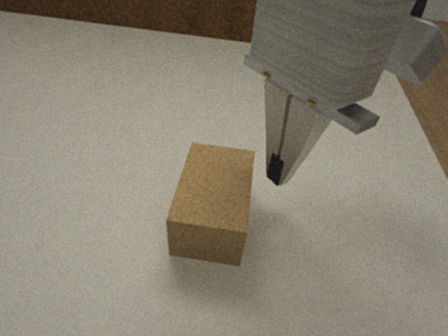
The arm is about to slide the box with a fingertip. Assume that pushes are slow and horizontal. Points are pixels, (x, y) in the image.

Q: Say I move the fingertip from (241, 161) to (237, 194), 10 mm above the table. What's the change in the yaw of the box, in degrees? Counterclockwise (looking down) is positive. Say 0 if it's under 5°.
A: -24
